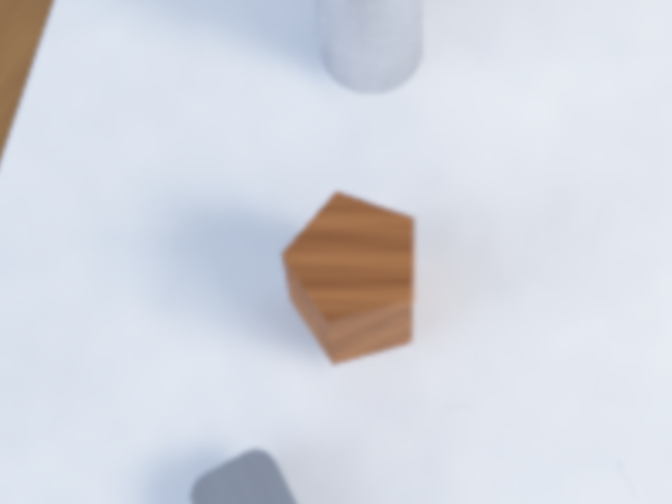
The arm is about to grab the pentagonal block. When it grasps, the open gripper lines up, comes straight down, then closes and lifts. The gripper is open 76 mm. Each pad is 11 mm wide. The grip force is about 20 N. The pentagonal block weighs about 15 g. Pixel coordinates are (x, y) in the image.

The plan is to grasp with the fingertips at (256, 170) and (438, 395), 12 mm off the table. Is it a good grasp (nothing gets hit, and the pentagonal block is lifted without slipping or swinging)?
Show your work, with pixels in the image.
Way in: clear.
The fingers overlap it by 22 mm from their tips.
Width at the pads: 32 mm
Once gripped, the pads press on it about 20° from head-on.
Weight: about 15 g
Center of mass: (356, 279), 1 mm horizontally from the middle of where it's gripped
The pads can hold that.
Answer: Yes
